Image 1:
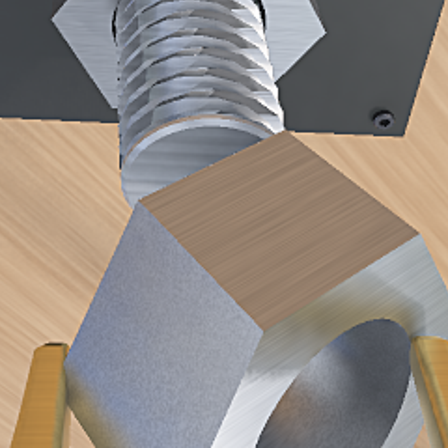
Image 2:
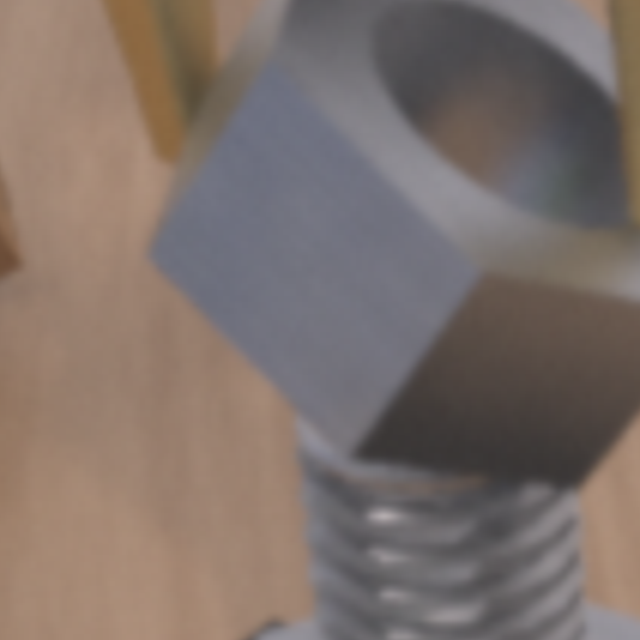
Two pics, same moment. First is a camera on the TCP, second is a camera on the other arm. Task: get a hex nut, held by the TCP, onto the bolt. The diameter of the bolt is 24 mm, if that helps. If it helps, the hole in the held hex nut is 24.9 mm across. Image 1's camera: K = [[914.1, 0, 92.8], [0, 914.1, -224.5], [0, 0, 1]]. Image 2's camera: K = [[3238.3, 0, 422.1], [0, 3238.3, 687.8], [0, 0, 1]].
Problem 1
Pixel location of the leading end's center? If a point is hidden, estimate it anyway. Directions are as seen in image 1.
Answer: [208, 293]

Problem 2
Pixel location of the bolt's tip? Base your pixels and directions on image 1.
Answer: [207, 184]

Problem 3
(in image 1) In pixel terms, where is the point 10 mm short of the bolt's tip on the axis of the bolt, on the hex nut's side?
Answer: [216, 254]

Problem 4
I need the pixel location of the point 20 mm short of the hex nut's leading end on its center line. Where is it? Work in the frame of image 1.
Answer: [330, 424]

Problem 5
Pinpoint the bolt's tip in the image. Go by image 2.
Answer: [434, 405]

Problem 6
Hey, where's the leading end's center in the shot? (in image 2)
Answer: [384, 298]

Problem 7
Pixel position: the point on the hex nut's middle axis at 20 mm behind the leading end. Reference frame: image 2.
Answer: [512, 114]

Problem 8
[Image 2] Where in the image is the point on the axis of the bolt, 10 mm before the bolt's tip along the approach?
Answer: [426, 297]

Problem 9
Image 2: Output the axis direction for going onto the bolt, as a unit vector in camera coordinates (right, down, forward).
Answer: [0.07, 0.82, 0.56]

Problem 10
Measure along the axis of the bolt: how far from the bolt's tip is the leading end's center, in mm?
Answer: 11.9 mm

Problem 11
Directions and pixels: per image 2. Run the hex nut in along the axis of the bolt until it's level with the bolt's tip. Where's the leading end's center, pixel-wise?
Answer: [395, 428]

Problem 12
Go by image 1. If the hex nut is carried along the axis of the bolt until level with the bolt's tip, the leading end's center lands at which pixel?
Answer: [199, 207]

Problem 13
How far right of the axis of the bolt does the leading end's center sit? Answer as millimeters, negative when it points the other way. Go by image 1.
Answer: -1.4

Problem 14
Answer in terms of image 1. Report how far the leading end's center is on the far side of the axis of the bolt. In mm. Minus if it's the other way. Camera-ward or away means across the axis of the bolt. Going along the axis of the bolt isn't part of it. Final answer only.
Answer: 4.5

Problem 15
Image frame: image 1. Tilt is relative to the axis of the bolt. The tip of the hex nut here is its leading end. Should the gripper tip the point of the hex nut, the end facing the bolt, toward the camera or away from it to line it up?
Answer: Toward the camera

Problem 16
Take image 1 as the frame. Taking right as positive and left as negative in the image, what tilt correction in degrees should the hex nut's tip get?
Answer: 34.4°
